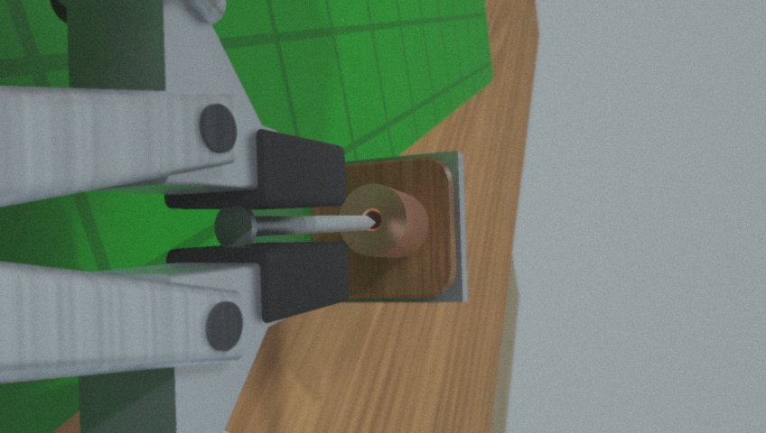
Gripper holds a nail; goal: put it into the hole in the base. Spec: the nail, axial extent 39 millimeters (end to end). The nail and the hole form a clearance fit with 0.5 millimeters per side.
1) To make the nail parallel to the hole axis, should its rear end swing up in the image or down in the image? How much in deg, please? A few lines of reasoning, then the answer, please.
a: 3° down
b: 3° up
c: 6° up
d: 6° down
Tip at [374, 222]
30 mm back along its center line: [276, 225]
If it were straight, that would be at [290, 204]
The difference has a component of 24.1 px down in the image
At about 7.54 px/mm, that's 24.1 / 7.54 = 3.2 mm
Its rear end leans asin(3.2 / 30) = 6° that way, so its tip points up in the image
Final answer: c
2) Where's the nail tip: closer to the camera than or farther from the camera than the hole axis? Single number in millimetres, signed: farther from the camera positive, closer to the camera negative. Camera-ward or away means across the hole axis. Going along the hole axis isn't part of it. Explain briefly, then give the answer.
Tip at [374, 222], hole at [371, 219]
Gap along the axis ≈ 3.7 mm
Pushed straight in, it lands at [381, 224]
Its miss has a component of 10.8 px closer to the camera
Scale that way ≈ 4.97 px/mm
Offset = 10.8 / 4.97 = 2.2 mm
Final answer: -2.2
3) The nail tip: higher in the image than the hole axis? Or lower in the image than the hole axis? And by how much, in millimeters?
0.4 mm lower
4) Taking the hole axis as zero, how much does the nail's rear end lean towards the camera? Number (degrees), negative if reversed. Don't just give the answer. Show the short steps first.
Tip at [374, 222]
30 mm back along its center line: [276, 225]
If it were straight, that would be at [290, 204]
The difference has a component of 9.9 px farther from the camera
At about 6.56 px/mm, that's 9.9 / 6.56 = 1.5 mm
Its rear end leans asin(1.5 / 30) = 3° that way, so its tip points closer to the camera
Final answer: -3
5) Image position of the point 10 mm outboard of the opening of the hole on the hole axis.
[349, 214]
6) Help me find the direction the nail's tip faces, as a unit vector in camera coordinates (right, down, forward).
[0.42, -0.01, 0.91]
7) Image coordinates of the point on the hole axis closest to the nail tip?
[364, 217]
